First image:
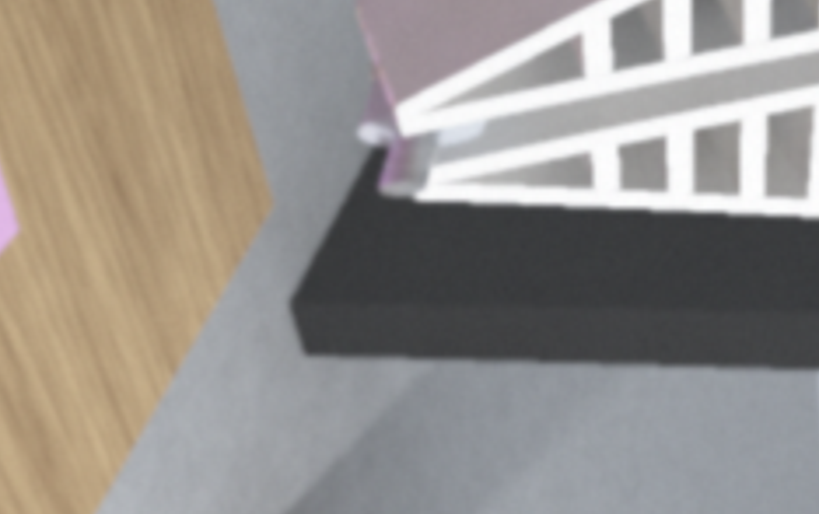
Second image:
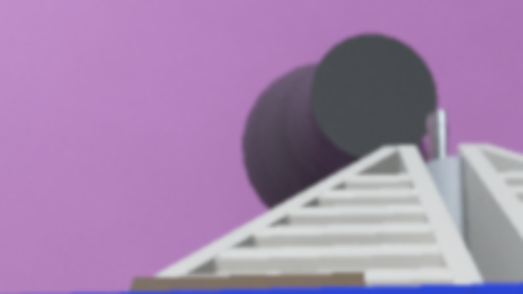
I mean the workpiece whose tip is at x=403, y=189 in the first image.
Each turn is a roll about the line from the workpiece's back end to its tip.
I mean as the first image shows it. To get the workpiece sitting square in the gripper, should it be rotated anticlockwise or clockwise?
clockwise
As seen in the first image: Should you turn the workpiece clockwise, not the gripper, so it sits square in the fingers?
yes
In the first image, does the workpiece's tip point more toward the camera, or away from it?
toward
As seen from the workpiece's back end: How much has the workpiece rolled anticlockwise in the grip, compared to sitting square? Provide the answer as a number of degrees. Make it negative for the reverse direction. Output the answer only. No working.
-15
